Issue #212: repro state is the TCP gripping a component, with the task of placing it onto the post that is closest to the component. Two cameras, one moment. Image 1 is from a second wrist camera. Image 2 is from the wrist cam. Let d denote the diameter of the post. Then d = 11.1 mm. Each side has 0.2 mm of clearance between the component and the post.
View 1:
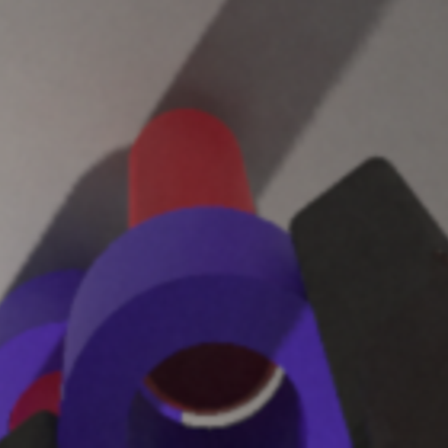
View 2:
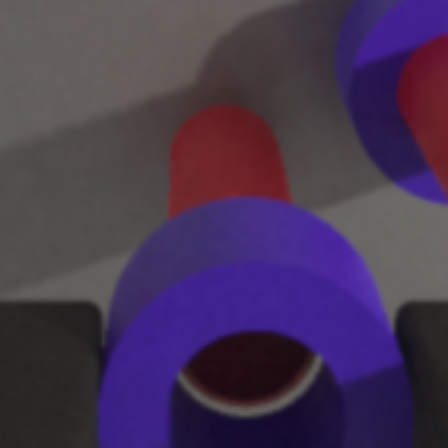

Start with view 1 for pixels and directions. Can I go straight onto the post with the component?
Yes. It's lined up and straight, so slide it straight on.
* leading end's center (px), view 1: x=207, y=345
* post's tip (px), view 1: x=206, y=343
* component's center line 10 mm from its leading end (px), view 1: x=214, y=408
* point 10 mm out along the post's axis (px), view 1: x=214, y=405
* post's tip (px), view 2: x=245, y=335
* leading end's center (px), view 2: x=245, y=335
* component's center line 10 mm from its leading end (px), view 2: x=253, y=396
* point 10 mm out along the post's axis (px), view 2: x=252, y=396
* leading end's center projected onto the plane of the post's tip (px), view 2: x=245, y=334
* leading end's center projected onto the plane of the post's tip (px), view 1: x=207, y=344
